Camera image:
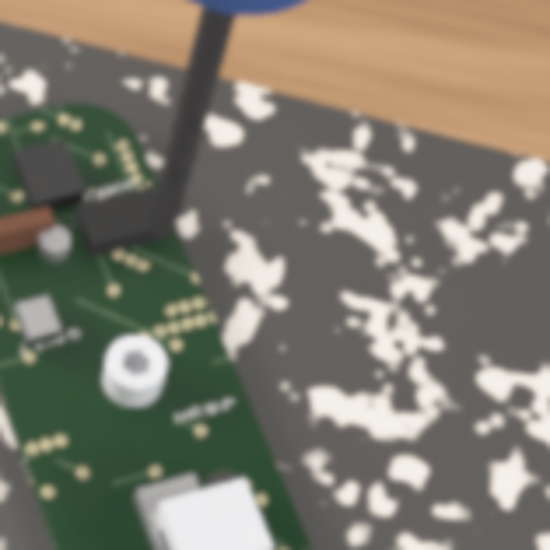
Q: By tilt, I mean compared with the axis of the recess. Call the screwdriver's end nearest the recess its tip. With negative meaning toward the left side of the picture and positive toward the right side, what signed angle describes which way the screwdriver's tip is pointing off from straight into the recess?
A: -1.6°
